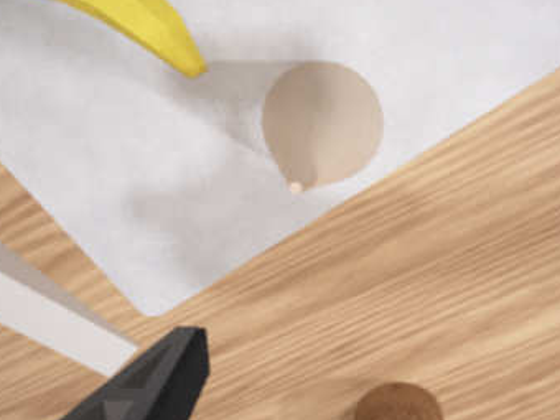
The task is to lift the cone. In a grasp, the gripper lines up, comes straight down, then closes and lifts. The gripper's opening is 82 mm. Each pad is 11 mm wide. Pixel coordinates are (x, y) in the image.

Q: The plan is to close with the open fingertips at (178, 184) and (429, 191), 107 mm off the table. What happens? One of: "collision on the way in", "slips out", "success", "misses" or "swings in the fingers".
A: success
